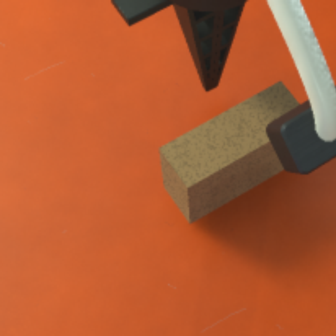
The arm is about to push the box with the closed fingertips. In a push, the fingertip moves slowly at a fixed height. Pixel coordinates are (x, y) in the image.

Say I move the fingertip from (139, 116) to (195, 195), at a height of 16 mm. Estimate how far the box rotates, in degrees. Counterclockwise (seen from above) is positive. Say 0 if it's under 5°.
30
